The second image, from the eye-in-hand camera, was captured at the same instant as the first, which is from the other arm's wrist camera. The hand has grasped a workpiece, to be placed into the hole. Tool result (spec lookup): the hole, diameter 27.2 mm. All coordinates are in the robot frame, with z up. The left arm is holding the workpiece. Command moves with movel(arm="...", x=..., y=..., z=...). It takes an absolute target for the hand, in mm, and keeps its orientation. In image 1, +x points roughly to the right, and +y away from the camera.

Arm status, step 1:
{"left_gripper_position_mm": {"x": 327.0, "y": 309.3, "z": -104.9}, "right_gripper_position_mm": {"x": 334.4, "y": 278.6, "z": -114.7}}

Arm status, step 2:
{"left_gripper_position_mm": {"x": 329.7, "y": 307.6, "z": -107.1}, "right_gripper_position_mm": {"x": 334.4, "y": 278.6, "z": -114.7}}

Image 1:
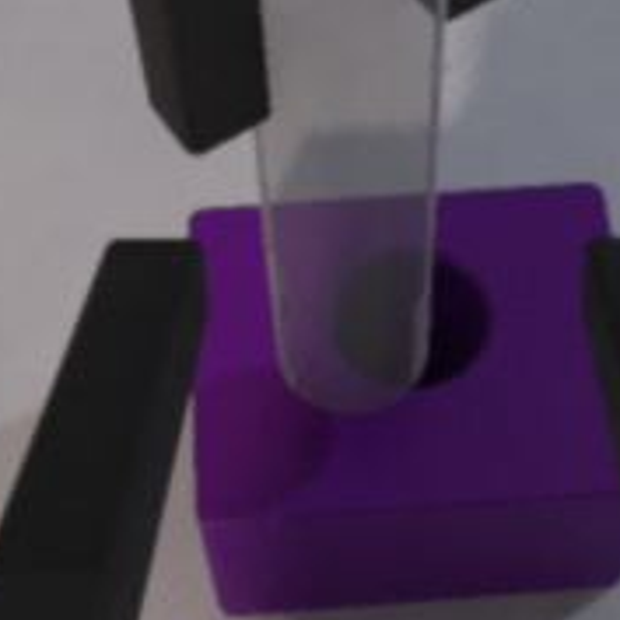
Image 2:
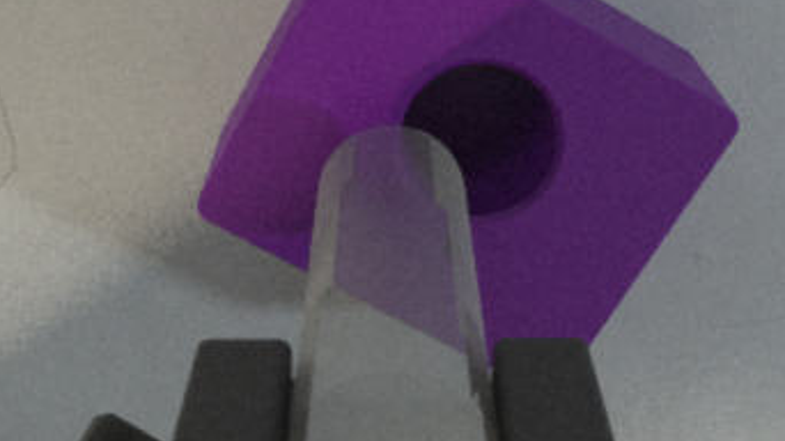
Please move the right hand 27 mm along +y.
movel(arm="right", x=334.4, y=305.6, z=-114.7)
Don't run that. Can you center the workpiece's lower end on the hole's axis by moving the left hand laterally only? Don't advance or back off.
movel(arm="left", x=340.1, y=319.5, z=-107.1)
